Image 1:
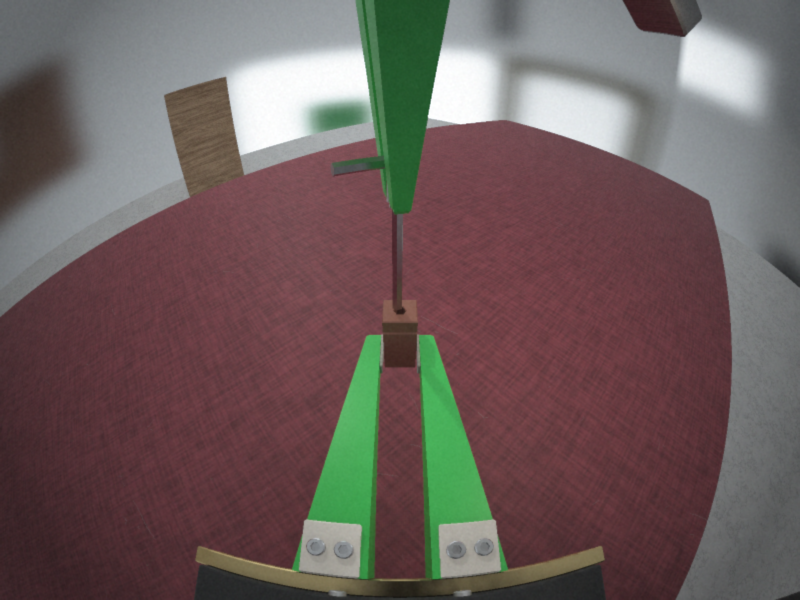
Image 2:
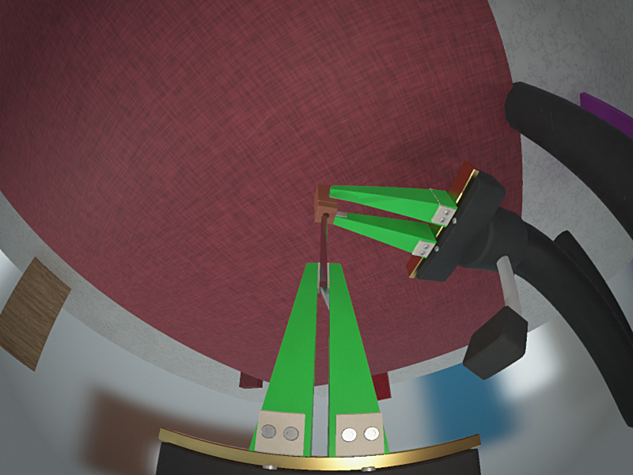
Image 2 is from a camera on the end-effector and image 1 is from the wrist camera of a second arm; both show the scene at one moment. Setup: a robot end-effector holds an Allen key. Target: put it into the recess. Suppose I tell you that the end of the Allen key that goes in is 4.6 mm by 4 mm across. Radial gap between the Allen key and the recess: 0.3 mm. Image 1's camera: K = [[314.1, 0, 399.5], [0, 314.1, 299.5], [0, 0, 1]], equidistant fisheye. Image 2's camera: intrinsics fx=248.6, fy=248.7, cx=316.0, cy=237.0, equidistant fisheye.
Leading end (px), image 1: (397, 307)
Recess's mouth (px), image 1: (400, 310)
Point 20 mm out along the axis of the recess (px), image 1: (400, 274)
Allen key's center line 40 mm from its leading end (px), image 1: (397, 225)
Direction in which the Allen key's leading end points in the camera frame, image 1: [-0.01, 0.77, 0.63]
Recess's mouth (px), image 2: (326, 215)
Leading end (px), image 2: (324, 217)
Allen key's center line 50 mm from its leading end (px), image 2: (323, 266)
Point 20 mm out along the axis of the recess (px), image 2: (327, 233)
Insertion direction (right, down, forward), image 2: [-0.02, -0.67, 0.74]
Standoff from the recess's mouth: 0.7 mm
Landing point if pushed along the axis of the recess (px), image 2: (324, 216)
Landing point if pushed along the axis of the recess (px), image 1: (397, 308)
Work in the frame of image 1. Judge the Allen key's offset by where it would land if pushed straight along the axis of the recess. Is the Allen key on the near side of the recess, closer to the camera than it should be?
No
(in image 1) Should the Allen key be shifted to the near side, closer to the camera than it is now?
Yes
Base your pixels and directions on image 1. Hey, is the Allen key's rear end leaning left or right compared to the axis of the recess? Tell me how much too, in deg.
0 deg
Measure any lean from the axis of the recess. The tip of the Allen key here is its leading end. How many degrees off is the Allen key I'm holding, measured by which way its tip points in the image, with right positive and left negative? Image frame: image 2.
3°
